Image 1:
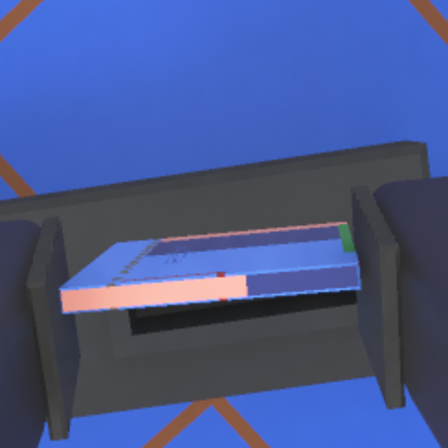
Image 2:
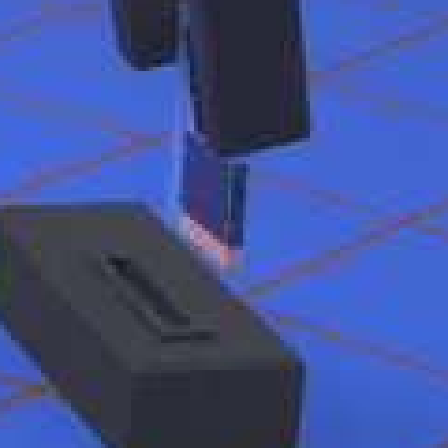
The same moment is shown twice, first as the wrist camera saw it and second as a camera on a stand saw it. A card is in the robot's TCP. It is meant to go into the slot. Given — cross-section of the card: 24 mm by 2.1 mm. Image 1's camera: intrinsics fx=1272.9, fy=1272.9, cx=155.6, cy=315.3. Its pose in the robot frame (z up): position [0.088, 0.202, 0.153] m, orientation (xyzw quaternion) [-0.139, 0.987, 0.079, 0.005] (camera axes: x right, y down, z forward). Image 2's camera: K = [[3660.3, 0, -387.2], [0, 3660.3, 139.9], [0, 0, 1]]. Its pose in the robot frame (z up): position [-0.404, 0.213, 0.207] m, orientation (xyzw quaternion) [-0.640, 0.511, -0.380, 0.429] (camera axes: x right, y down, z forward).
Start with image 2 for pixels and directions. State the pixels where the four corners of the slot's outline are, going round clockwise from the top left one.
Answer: (105, 257), (127, 256), (194, 325), (170, 326)

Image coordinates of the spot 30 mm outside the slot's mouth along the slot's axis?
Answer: (170, 89)

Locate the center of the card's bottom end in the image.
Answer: (203, 244)

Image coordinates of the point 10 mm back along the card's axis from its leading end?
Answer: (207, 176)

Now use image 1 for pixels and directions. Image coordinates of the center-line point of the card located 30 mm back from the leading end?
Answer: (209, 285)

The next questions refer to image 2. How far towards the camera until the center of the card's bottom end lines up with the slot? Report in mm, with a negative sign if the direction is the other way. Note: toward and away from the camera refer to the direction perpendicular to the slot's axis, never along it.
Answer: 4

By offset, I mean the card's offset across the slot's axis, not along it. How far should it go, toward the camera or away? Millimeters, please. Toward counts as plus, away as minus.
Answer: +4 mm

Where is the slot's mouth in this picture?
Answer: (148, 291)

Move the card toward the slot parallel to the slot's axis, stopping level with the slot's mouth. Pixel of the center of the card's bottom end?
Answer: (198, 287)

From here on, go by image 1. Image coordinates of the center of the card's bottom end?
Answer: (231, 242)

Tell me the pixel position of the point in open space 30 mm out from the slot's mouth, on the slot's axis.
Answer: (255, 355)

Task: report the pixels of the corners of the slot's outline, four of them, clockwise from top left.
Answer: (127, 305), (356, 273), (359, 303), (131, 335)

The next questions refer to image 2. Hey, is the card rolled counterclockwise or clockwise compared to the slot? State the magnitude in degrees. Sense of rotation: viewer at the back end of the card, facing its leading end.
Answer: clockwise, 2.5 deg

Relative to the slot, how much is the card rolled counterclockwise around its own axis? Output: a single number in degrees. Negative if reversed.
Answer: -2.5

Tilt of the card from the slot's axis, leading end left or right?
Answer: right

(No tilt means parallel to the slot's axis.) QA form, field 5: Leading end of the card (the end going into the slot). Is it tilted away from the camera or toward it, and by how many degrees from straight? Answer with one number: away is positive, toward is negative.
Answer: -4.4°

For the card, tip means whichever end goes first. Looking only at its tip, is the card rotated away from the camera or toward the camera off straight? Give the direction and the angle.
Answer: Toward the camera, 4.4°

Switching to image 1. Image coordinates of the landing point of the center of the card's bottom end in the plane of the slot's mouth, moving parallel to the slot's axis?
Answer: (229, 236)

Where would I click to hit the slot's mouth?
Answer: (243, 304)
